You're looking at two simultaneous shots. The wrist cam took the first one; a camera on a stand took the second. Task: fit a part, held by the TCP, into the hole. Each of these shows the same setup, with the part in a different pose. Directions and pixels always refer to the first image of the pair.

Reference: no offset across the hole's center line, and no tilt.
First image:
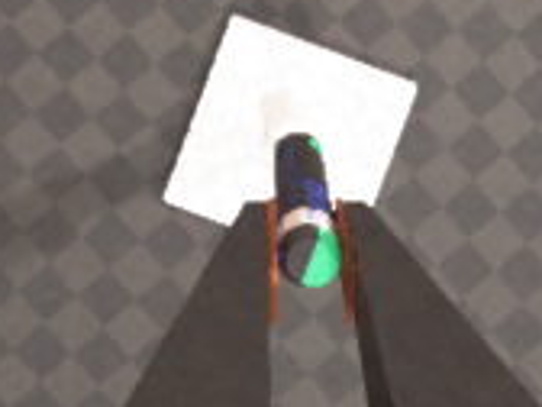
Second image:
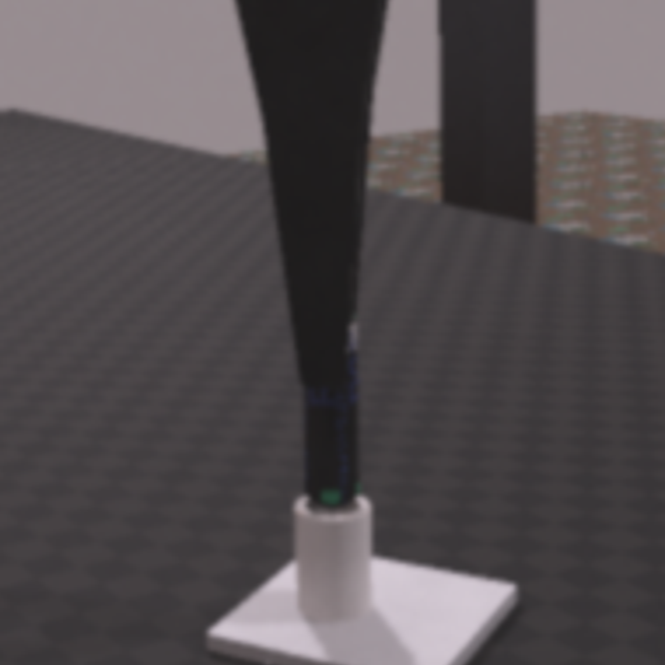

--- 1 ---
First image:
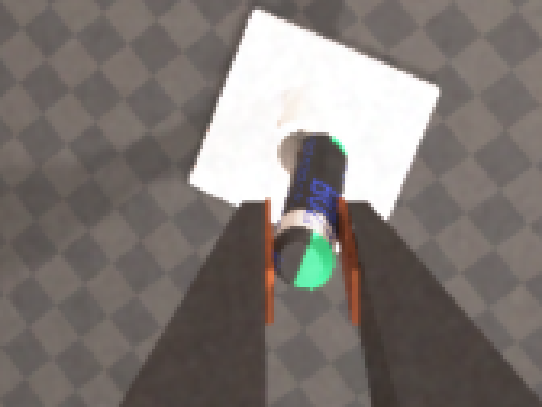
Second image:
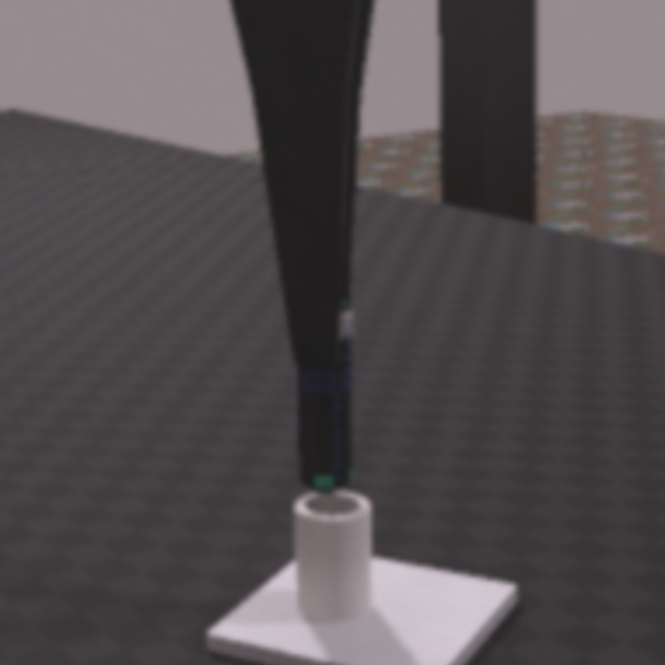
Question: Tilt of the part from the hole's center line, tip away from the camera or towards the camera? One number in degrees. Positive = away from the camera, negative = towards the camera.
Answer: 0

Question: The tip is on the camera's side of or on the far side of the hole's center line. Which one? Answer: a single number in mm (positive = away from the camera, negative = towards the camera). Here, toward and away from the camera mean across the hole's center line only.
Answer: -3

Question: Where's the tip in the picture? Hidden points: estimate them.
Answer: (324, 153)

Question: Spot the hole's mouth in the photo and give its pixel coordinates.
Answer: (302, 155)

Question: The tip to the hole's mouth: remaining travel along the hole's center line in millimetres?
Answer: 2 mm

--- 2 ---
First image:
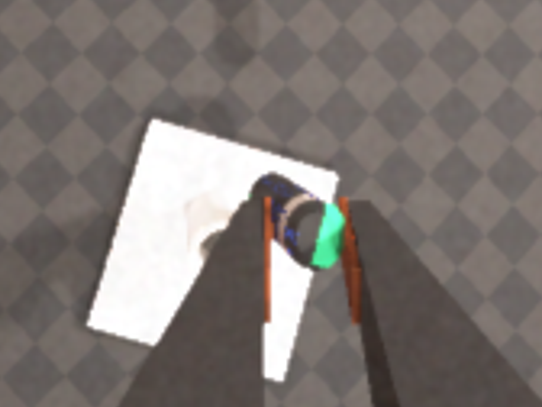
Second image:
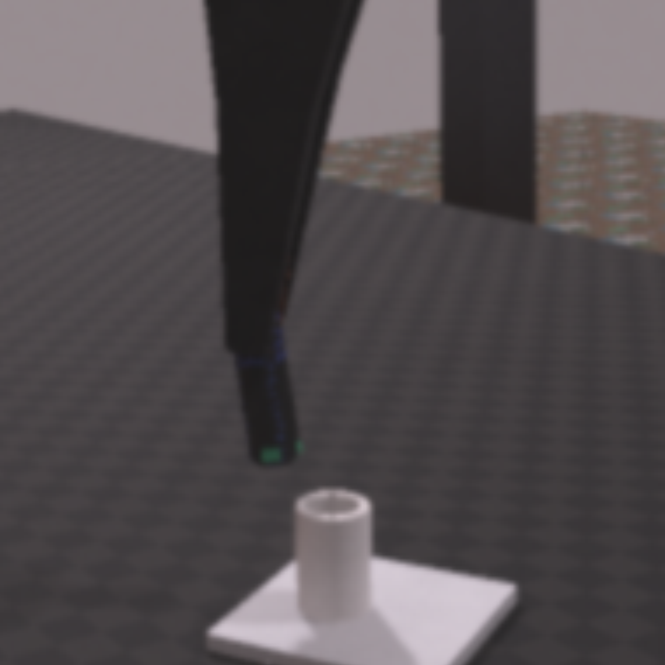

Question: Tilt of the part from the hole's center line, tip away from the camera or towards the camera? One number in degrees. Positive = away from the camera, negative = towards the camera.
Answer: 8

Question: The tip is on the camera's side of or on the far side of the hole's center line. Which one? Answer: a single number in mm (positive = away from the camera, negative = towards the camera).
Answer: -11

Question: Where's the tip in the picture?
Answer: (270, 198)

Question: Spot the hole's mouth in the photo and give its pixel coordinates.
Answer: (222, 257)

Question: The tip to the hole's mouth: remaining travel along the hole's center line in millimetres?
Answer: 4 mm

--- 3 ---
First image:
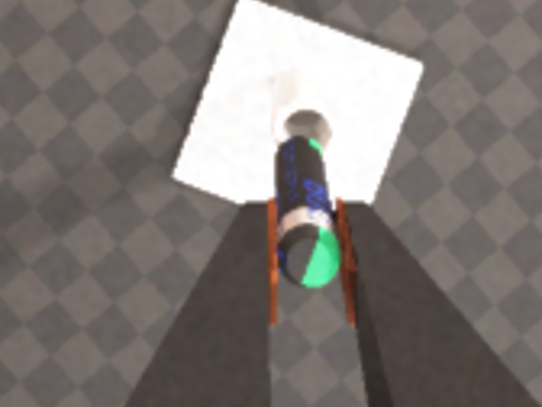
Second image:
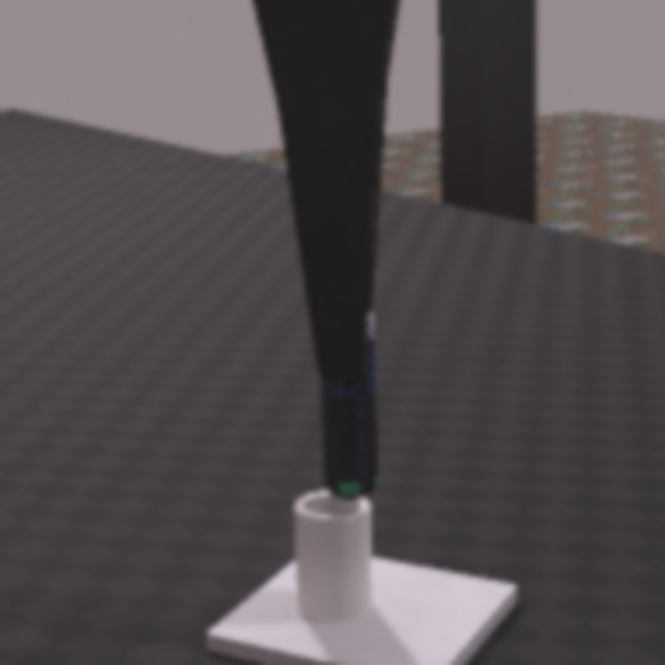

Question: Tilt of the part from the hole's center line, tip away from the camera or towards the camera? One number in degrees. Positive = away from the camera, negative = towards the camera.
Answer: 1

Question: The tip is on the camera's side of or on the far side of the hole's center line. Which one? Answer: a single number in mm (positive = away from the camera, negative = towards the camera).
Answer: 4

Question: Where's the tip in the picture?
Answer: (298, 158)

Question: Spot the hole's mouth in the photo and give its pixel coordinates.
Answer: (306, 133)

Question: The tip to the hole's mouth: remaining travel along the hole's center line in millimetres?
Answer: 3 mm

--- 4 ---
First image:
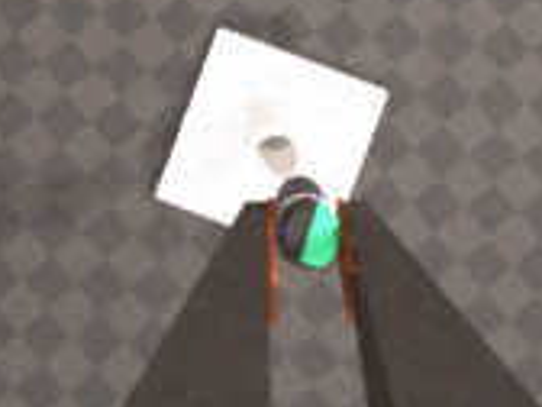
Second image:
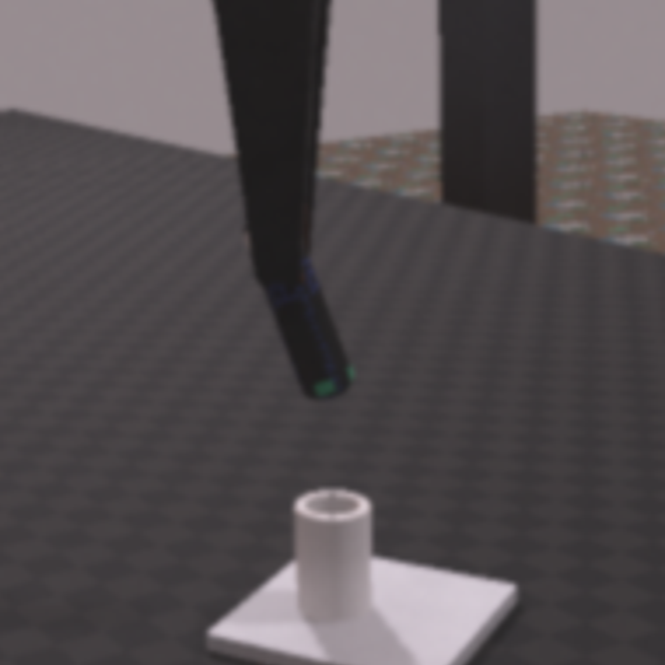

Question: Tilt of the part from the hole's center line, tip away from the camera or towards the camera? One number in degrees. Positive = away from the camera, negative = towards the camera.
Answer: 19

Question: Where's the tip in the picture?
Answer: (300, 202)

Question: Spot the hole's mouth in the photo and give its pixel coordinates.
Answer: (276, 157)

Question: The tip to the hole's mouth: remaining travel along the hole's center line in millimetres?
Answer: 22 mm
